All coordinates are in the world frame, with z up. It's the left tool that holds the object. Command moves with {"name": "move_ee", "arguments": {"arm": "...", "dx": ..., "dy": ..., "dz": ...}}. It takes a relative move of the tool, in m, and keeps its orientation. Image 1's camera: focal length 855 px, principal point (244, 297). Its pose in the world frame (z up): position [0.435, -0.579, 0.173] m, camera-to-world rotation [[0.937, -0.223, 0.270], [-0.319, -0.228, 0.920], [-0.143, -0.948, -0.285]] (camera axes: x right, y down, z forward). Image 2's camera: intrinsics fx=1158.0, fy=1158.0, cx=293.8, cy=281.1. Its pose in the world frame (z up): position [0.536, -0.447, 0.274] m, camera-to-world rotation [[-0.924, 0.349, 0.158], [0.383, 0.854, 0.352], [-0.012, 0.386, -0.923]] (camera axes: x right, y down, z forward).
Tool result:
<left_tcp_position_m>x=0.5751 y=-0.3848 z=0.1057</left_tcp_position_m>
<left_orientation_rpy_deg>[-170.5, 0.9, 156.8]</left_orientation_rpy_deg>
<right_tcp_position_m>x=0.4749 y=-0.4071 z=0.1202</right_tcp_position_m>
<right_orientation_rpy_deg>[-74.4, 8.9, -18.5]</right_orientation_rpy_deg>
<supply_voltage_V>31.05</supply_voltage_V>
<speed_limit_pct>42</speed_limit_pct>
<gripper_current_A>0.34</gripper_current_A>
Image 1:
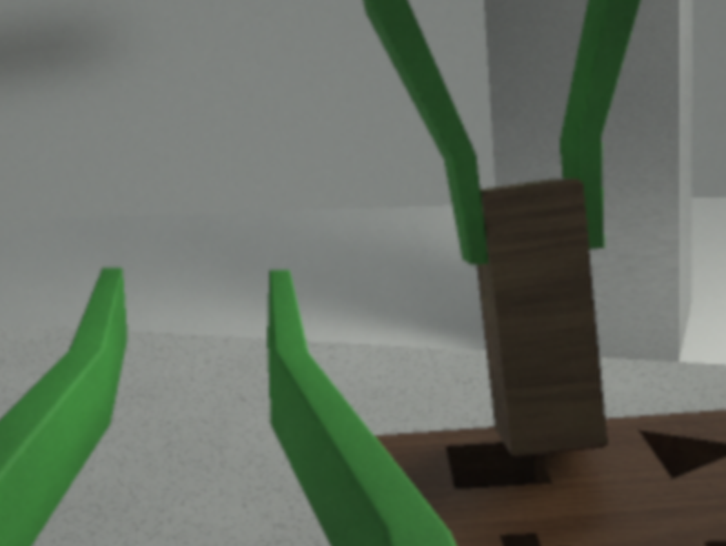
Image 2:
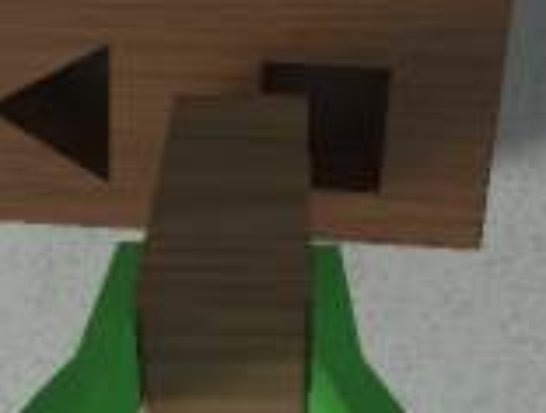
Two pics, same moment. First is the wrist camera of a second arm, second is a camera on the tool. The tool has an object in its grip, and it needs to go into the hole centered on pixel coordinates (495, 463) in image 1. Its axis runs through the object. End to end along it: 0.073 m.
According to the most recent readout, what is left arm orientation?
[-170.5, 0.9, 156.8]
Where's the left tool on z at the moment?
0.1057
